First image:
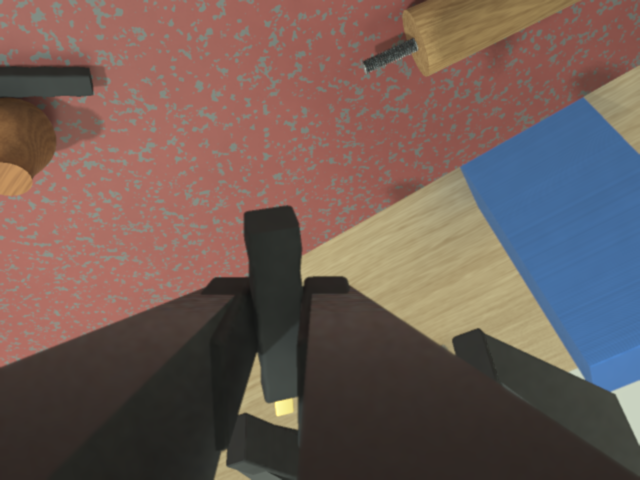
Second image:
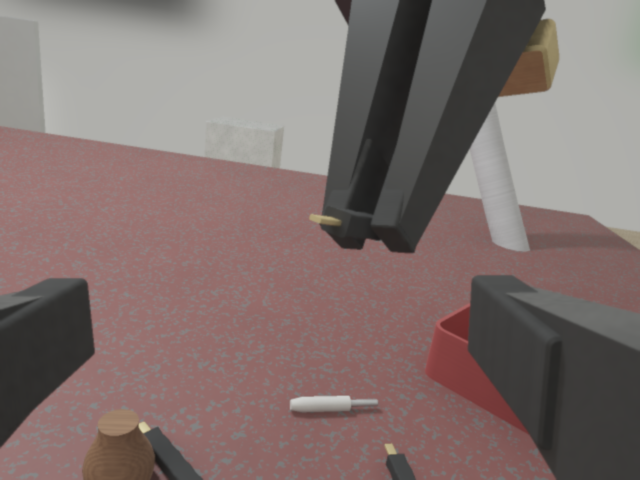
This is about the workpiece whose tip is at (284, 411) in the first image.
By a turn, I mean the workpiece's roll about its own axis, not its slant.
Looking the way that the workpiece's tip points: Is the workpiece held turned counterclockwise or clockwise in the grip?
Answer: Counterclockwise
